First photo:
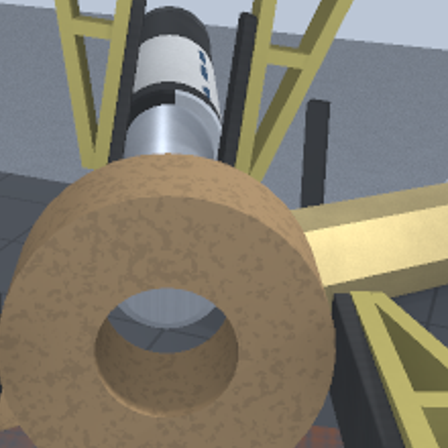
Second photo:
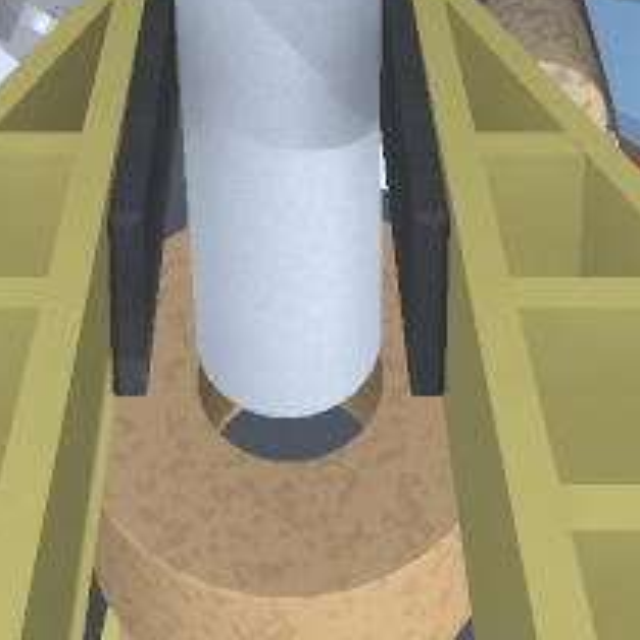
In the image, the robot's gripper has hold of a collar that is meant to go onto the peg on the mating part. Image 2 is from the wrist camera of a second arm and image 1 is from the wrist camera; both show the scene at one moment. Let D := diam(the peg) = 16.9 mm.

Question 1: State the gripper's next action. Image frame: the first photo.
It's lined up and straight, so push it straight on.
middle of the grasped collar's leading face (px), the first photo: [167, 295]
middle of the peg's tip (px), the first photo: [167, 280]
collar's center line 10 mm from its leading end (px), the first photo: [166, 335]
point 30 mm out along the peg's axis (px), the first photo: [165, 416]
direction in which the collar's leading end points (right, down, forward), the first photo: [-0.01, -0.22, 0.97]
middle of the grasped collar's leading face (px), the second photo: [290, 373]
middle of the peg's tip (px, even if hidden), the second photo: [288, 346]
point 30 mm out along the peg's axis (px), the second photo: [295, 562]
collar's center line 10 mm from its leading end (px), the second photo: [292, 447]
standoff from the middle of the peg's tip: 4 mm
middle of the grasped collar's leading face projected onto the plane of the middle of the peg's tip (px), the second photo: [289, 344]
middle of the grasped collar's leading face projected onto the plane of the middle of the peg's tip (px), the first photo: [167, 281]
